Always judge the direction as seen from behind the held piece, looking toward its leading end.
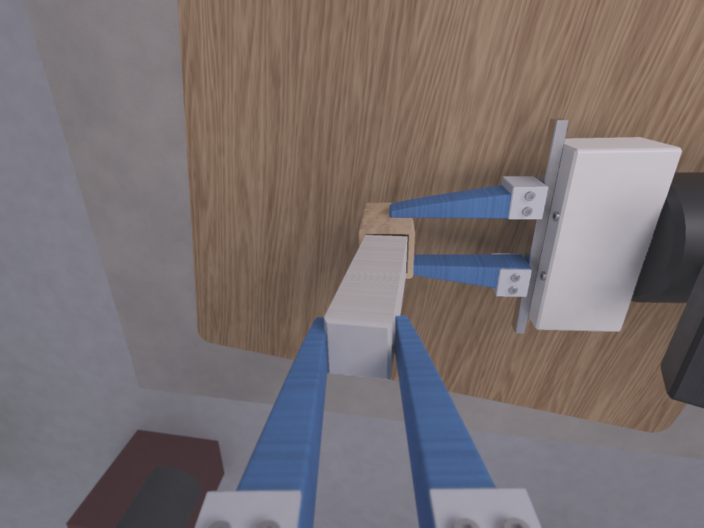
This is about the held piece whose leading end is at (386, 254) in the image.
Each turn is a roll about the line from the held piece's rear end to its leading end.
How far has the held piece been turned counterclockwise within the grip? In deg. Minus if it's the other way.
-1
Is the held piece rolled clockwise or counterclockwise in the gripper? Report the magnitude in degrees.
1 deg clockwise
